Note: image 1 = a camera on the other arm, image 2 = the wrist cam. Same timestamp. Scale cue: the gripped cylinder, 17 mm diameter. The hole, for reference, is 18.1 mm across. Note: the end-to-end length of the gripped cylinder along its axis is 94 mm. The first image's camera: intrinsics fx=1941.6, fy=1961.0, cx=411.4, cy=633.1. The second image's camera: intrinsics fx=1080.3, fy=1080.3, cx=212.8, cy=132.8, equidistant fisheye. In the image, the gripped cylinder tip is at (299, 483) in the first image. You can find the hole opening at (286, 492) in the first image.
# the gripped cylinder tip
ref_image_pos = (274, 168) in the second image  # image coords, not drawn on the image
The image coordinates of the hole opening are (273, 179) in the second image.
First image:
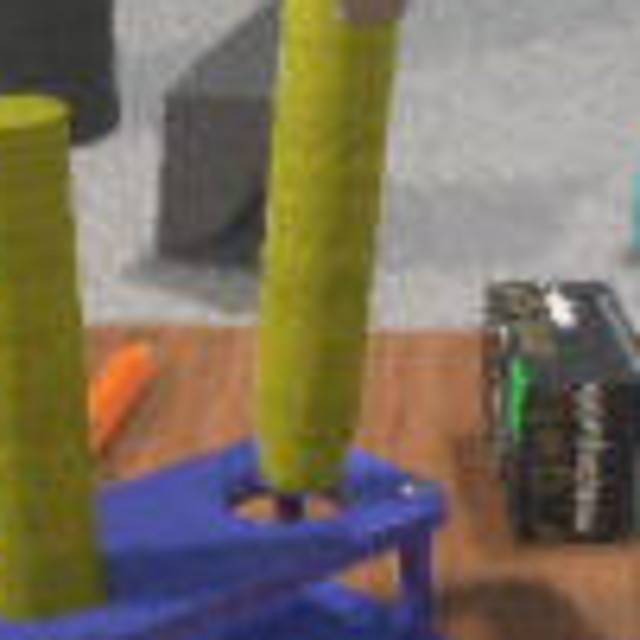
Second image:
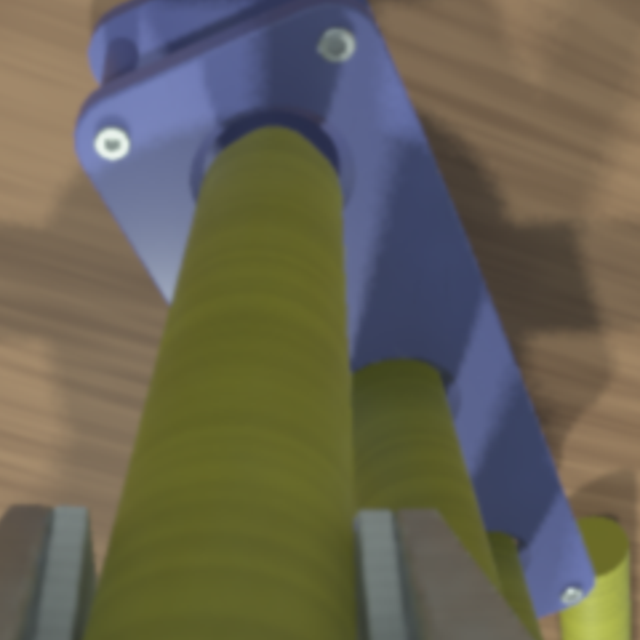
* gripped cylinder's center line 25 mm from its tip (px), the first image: (313, 325)
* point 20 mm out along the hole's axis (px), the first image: (282, 372)
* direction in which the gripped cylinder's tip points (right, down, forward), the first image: [-0.11, 0.94, 0.32]
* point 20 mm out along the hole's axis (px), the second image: (287, 269)
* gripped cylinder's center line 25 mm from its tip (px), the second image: (265, 257)
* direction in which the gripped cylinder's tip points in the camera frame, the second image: [0.09, -0.34, 0.93]
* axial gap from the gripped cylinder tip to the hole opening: 0.0012 m
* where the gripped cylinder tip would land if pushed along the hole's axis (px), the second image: (273, 163)
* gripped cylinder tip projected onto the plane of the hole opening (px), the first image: (299, 490)
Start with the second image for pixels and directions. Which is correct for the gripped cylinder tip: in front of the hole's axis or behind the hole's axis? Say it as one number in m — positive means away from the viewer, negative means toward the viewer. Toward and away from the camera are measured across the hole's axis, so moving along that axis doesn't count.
-0.0022
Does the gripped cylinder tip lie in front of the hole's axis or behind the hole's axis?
in front
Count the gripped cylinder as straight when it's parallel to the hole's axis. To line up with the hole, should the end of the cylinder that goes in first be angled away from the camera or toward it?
toward
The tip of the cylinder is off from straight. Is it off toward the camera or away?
away
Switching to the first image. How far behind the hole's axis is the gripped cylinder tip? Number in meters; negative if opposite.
+0.0007
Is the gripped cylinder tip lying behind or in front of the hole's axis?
behind
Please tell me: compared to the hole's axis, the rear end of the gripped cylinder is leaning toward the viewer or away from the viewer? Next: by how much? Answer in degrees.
9° away
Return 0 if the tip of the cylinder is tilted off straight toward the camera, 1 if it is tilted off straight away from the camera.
0
